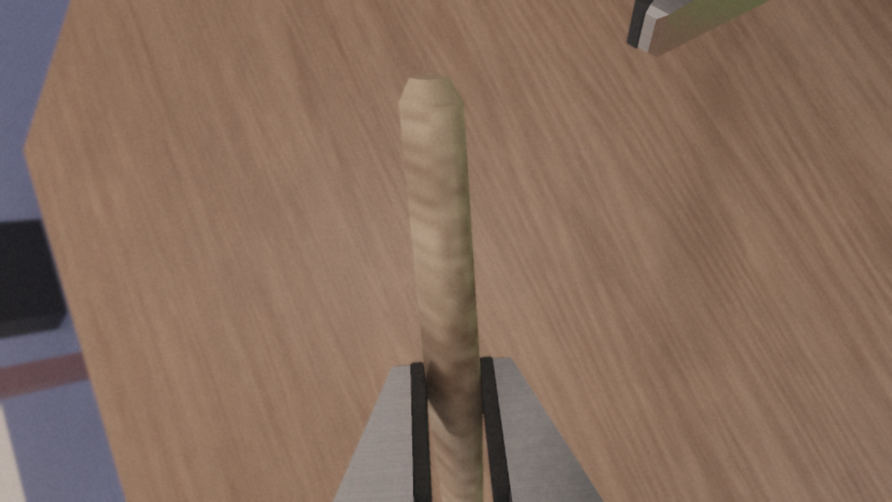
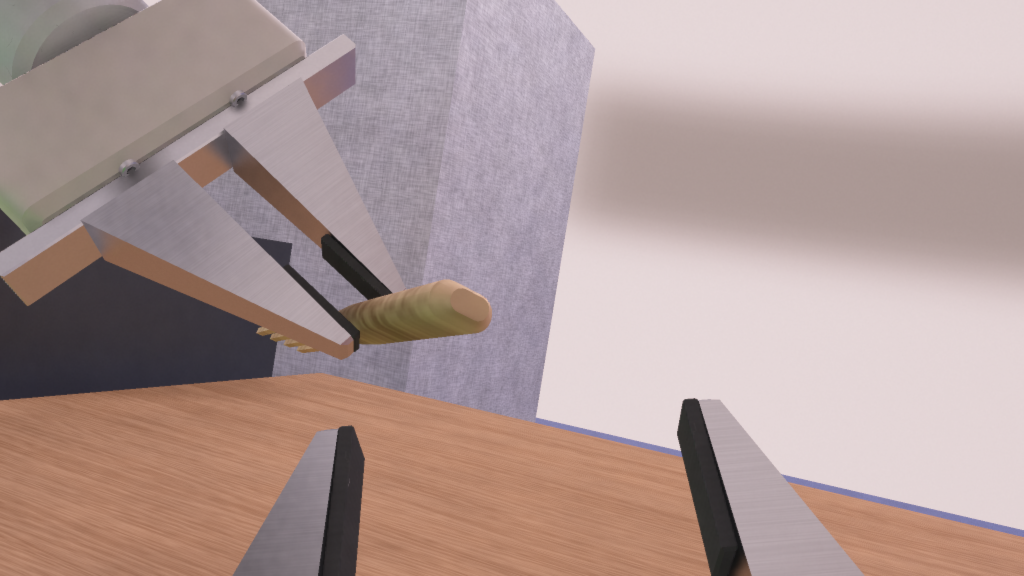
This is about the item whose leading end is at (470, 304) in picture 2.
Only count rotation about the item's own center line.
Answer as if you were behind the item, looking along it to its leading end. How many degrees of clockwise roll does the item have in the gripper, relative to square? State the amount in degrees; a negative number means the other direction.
26
